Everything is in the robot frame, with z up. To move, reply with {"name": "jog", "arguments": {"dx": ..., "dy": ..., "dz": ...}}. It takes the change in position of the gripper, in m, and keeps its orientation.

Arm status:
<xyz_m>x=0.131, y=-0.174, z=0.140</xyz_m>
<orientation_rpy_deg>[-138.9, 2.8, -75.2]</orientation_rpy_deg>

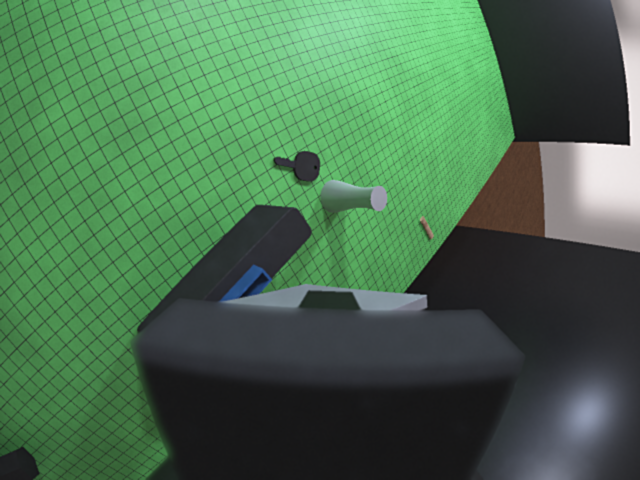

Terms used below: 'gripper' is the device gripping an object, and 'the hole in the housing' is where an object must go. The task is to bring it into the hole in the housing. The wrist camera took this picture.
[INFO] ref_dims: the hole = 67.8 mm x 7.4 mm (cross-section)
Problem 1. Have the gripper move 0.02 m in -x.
{"name": "jog", "arguments": {"dx": -0.020, "dy": 0.000, "dz": 0.000}}

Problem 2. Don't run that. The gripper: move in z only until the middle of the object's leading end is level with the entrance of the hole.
{"name": "jog", "arguments": {"dx": 0.000, "dy": 0.000, "dz": -0.005}}
